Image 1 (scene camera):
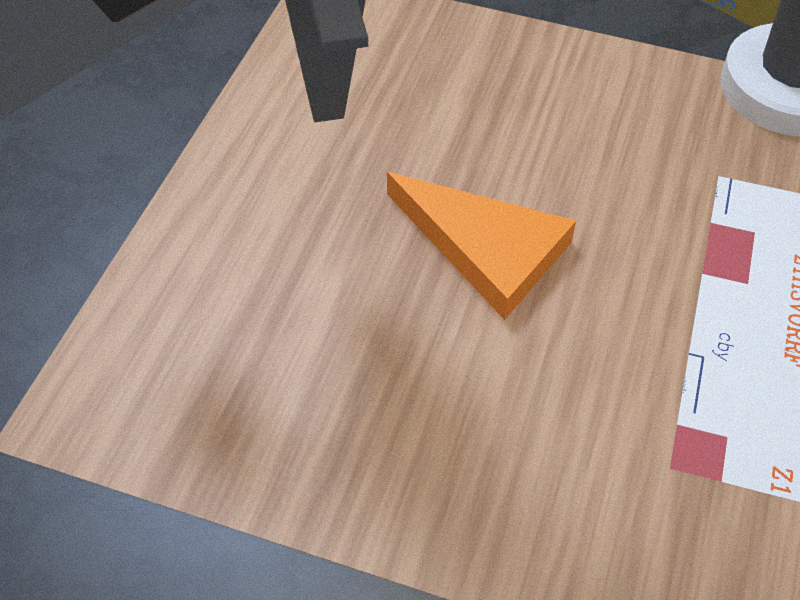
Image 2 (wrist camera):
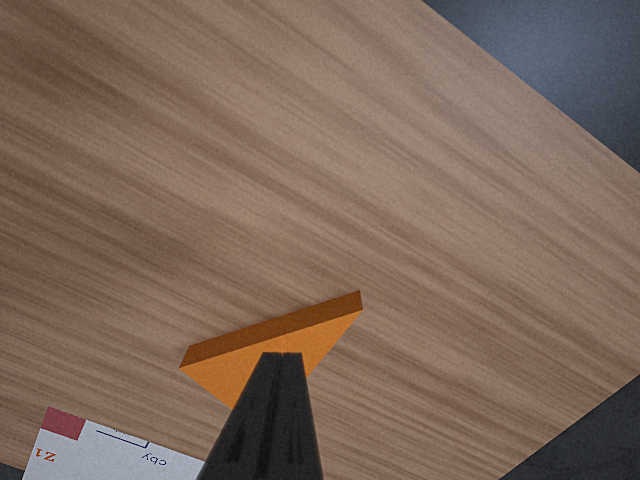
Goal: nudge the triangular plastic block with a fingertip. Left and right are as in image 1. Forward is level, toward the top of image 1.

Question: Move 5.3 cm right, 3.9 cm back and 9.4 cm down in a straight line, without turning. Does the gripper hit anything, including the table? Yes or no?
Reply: No
